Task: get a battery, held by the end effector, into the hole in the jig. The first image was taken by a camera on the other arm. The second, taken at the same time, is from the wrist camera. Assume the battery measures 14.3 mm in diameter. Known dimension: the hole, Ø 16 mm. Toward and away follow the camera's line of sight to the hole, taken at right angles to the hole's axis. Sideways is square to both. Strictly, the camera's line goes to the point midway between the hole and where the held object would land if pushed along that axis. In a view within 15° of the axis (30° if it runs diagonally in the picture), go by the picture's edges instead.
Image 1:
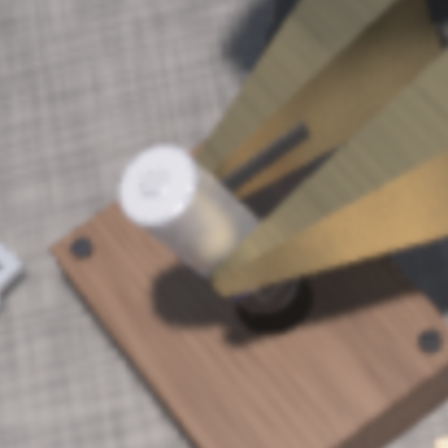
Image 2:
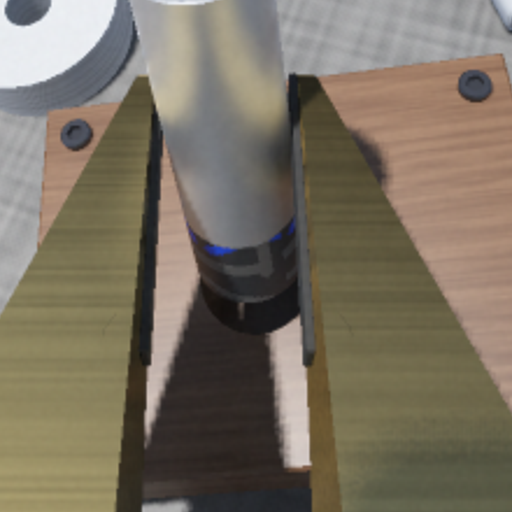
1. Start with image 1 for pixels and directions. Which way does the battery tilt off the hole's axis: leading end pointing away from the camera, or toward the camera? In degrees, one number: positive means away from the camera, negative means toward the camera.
+3
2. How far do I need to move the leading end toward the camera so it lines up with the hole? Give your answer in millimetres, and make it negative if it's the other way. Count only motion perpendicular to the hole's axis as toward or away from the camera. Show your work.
Image 1: leading end at [266, 278], hole at [273, 300]
Image 2: leading end at [250, 253], hole at [256, 273]
Let g be the gap along the axis, d the offset away from image 1's camera, and s the offset to the right in image 1
s ≈ -0.2 mm
In image 1 it looks 4.4 mm out along the axis: 0.45 g + 0.89 d = 4.4
In image 2 it looks 2.5 mm out along the axis: 0.31 g - 0.67 d - 0.67 s = 2.5
Solving: g = 8.8 mm, d = 0.5 mm
So: +0.5
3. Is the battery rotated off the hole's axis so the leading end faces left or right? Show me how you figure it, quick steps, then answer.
Leading end at [266, 278]
50 mm back along its center line: [156, 184]
If it were straight, that would be at [231, 143]
The difference has a component of 82.9 px left
At about 6.09 px/mm, that's 82.9 / 6.09 = 13.6 mm
Its tail end leans asin(13.6 / 50) = 16° that way, so its leading end points right
So: right
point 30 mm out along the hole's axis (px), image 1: [254, 229]
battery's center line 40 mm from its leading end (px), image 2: [209, 29]
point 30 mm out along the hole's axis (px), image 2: [217, 195]
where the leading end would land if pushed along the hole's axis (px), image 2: [259, 273]
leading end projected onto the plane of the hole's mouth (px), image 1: [272, 298]
